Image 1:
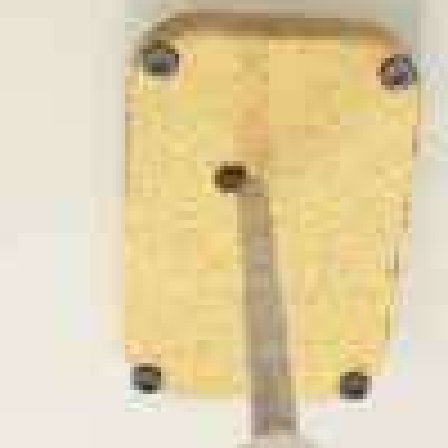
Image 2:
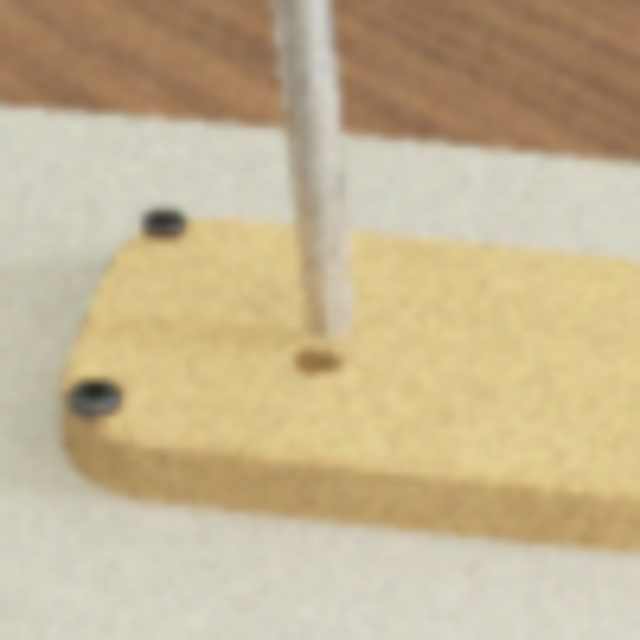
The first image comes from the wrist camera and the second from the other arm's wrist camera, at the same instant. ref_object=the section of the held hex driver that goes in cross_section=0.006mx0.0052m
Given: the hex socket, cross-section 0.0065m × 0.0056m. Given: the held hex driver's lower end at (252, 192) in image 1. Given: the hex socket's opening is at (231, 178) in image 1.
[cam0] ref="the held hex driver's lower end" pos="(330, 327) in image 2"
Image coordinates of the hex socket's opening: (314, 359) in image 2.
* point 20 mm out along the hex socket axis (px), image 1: (233, 240)
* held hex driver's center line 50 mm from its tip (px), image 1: (266, 334)
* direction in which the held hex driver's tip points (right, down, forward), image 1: [-0.05, -0.40, 0.92]
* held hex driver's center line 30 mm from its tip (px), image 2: (309, 89)
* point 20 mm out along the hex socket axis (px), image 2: (322, 205)
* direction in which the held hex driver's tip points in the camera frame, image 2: [0.09, 0.83, 0.54]
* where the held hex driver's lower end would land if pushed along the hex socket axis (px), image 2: (329, 342)
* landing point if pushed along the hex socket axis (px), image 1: (252, 186)
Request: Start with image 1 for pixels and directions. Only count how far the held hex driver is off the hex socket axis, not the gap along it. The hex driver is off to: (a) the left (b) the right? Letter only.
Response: b
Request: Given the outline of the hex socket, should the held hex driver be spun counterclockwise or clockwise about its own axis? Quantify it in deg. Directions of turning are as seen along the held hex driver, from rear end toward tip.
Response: Can't tell exactly from this view: somewhere between 16° clockwise and 16° counterclockwise. I'd look again from closer, or from another side.
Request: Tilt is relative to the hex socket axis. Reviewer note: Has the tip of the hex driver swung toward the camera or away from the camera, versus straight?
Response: The tip has swung 7° away from the camera.
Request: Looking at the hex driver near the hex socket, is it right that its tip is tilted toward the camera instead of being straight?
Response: No
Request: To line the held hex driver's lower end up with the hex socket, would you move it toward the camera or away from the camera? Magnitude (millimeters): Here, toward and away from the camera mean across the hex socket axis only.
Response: toward, 2 mm
